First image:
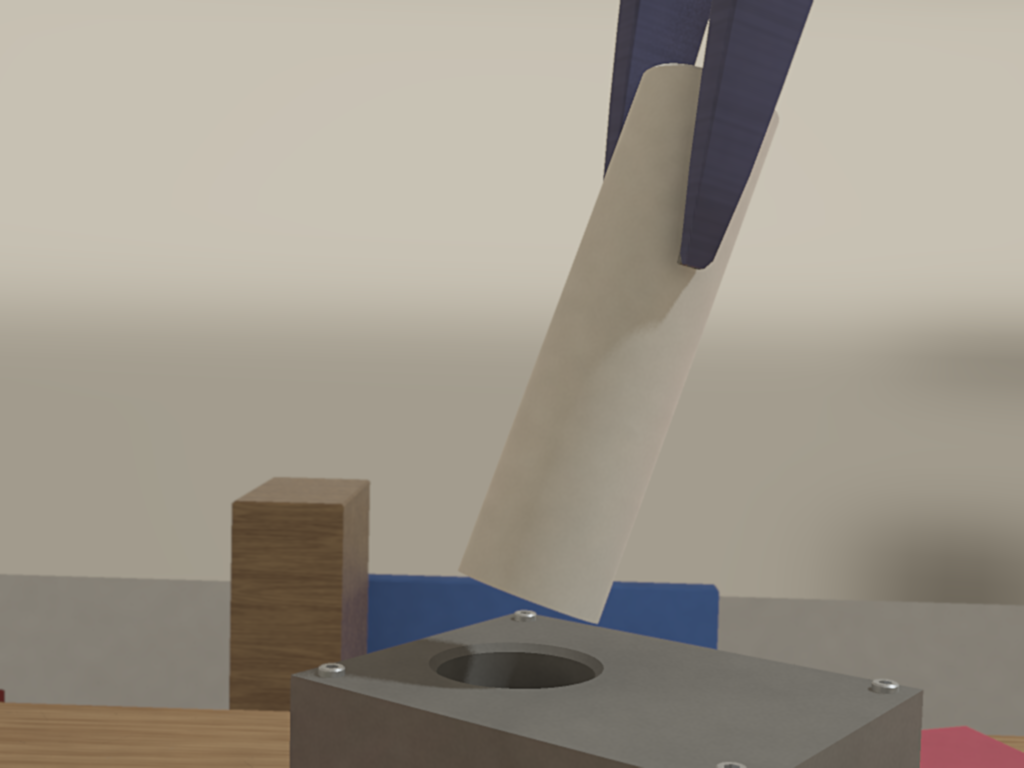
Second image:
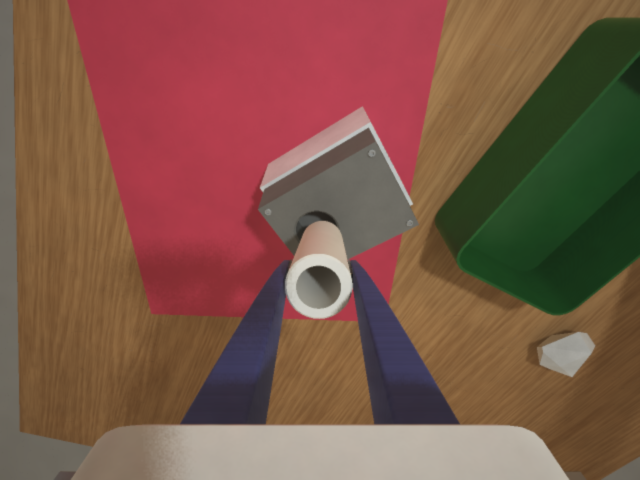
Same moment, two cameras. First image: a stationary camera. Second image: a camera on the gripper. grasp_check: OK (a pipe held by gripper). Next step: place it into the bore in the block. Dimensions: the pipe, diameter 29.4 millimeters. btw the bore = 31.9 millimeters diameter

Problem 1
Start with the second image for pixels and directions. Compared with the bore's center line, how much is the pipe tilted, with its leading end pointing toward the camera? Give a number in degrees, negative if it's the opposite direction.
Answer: -21.1
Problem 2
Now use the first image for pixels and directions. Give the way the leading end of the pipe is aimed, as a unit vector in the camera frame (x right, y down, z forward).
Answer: [-0.35, 0.93, -0.10]
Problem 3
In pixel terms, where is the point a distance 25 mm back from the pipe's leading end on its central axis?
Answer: x=571, y=477
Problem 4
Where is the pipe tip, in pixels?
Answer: x=527, y=596
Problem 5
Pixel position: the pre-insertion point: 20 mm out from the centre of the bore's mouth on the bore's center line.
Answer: x=518, y=565
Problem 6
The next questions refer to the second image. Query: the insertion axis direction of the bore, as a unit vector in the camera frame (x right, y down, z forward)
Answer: [0.00, -0.52, 0.85]
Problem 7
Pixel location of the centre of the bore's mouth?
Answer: x=316, y=231
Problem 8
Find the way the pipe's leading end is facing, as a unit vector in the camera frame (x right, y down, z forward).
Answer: [0.02, -0.18, 0.98]
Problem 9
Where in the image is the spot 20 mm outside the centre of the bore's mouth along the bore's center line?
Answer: x=316, y=245
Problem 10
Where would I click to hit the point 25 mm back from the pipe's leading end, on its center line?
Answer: x=321, y=247
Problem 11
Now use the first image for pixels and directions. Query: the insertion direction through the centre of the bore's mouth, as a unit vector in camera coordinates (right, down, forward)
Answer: [-0.03, 1.00, 0.06]
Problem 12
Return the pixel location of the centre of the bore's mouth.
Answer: x=516, y=664
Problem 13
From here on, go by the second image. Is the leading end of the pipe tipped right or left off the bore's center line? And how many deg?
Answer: right, 1.3°
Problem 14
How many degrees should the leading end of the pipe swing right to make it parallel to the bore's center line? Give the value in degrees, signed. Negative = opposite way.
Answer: -1.3
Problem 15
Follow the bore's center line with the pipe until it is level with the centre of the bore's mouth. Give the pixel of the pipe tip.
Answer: x=322, y=230
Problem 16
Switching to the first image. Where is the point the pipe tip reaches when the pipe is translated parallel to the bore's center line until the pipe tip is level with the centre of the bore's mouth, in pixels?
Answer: x=525, y=669
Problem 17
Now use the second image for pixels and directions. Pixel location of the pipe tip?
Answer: x=322, y=240
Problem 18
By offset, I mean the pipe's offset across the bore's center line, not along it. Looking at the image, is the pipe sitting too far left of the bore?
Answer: No
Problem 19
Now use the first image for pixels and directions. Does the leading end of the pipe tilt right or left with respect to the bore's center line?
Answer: left
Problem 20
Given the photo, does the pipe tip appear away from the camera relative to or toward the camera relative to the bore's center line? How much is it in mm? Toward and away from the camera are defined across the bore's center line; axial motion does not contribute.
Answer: toward, 3.8 mm
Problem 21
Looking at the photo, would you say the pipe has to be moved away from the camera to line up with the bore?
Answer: Yes
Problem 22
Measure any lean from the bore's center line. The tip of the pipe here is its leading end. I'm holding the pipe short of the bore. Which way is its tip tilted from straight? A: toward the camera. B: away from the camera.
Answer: A
